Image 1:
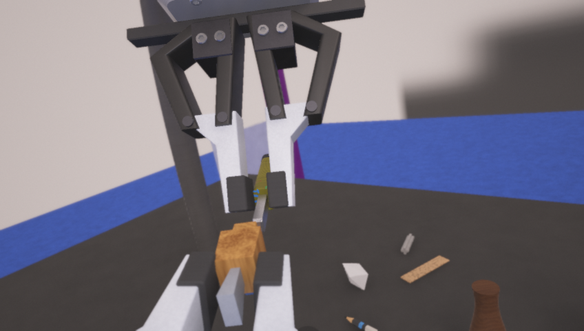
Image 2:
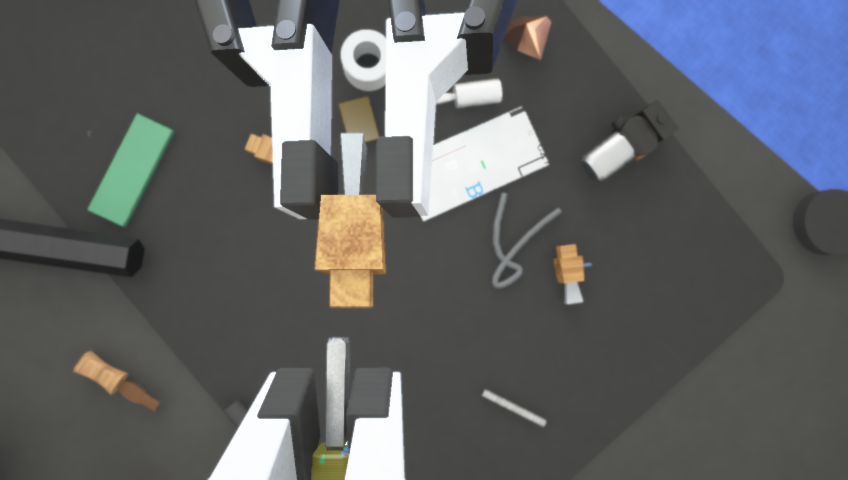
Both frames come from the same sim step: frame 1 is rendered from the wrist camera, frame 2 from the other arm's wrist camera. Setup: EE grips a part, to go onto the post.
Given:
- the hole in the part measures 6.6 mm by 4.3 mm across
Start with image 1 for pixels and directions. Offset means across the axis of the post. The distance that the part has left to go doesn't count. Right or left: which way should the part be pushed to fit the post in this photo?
It should be pushed to the right.
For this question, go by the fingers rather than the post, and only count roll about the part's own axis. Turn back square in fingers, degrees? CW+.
+8°
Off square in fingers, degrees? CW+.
-8°
